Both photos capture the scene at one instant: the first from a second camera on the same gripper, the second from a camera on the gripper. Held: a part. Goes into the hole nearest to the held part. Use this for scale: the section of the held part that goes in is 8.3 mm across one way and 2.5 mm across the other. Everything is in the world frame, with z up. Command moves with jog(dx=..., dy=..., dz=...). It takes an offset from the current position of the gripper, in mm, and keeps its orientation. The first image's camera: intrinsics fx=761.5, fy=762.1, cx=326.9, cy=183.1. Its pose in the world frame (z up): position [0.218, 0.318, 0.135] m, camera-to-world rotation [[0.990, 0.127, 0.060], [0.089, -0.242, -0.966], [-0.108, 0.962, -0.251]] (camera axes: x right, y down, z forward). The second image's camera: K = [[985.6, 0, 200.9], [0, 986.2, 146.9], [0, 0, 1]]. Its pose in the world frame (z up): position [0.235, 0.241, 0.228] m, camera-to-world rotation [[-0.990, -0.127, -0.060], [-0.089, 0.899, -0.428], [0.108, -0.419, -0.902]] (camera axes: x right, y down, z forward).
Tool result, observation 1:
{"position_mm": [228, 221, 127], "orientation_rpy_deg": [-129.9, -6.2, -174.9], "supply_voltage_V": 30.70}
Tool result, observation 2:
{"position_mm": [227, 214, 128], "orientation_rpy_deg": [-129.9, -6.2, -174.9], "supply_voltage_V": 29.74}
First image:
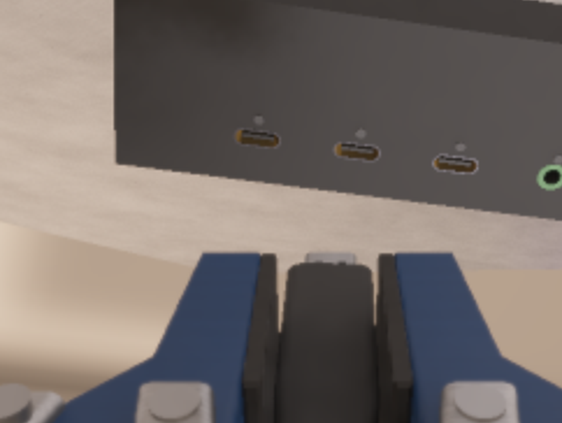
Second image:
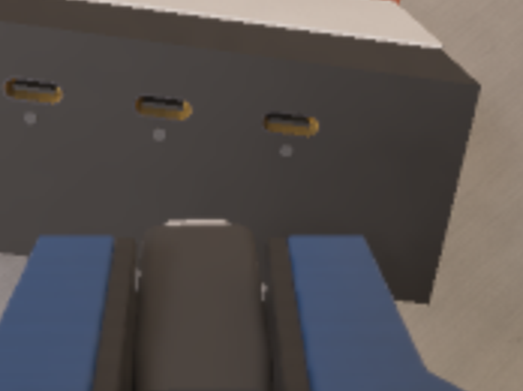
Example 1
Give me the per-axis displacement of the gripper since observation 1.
[-1, -7, 1]
